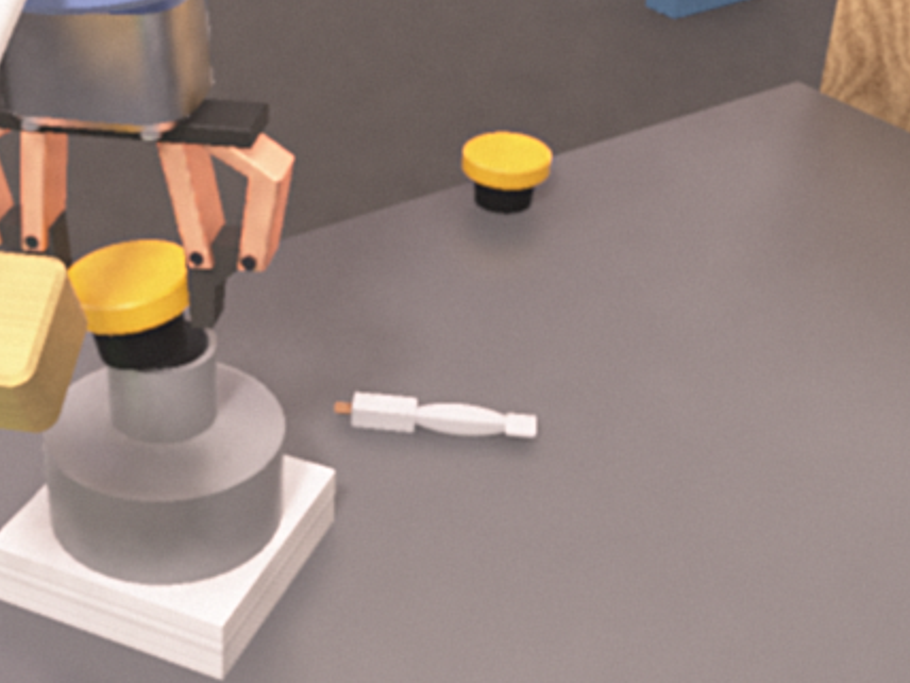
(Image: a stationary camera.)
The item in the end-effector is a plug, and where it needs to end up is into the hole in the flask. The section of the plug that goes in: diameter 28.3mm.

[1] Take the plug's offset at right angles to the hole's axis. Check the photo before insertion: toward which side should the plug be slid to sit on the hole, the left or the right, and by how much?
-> The right, 5.4 mm
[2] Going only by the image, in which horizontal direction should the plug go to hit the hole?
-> Rightward
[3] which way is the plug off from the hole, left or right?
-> left
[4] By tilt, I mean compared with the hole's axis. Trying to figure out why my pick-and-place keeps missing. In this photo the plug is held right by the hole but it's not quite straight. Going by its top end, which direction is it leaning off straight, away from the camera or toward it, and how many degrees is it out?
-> Away from the camera, 3°
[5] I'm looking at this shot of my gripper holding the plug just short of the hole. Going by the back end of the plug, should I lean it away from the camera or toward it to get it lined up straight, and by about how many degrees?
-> Toward the camera, 3°
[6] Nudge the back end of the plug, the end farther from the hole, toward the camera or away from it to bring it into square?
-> Toward the camera
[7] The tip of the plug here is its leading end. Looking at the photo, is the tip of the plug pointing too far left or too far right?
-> It's pointing too far right.
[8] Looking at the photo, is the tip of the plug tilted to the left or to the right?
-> To the right.
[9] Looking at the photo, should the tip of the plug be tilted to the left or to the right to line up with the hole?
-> To the left.
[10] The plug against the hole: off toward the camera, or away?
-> toward the camera
